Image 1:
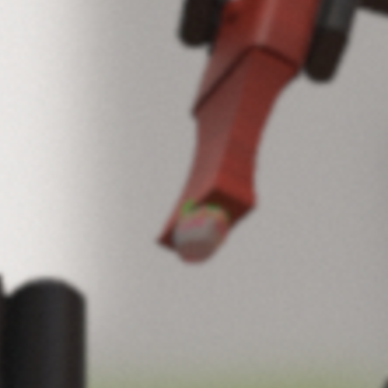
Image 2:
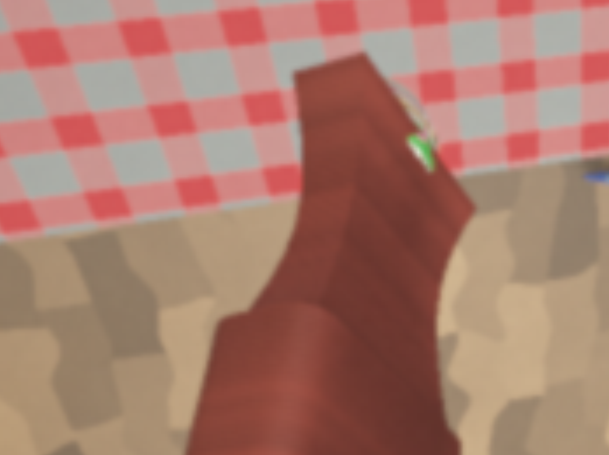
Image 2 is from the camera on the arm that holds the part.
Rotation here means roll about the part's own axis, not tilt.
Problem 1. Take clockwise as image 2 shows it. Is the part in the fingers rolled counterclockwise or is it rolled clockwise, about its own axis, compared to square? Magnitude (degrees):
18° counterclockwise
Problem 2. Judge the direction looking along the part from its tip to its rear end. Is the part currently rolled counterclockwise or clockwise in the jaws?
clockwise
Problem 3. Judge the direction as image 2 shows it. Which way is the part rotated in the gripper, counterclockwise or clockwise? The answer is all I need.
counterclockwise
